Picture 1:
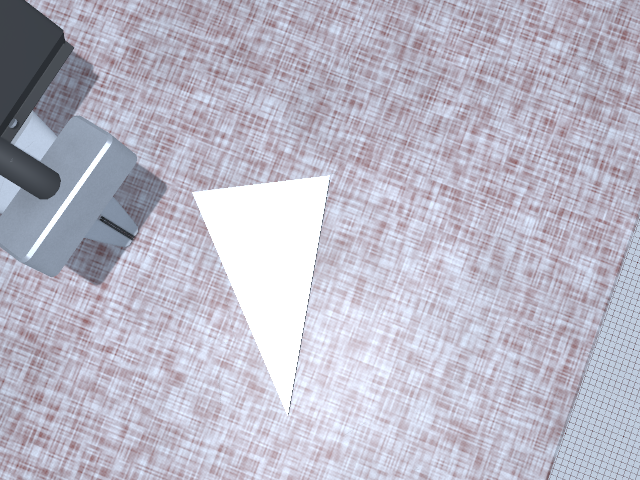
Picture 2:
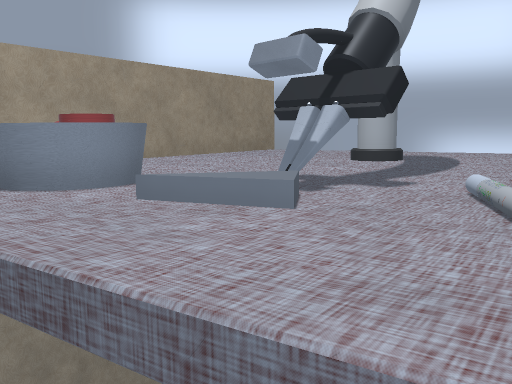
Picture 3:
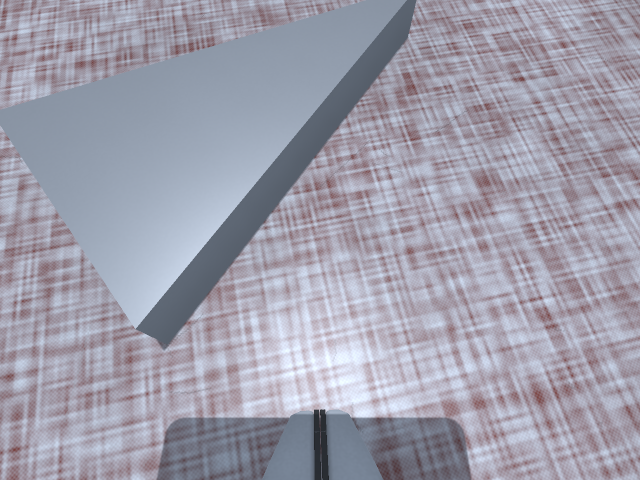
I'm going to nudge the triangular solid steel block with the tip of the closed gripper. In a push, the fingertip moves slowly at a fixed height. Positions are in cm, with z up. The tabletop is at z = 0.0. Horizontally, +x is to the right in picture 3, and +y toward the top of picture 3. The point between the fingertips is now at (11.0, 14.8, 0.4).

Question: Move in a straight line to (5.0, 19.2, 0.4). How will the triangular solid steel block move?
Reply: It slides, and turns clockwise by about 30° (seen from above).
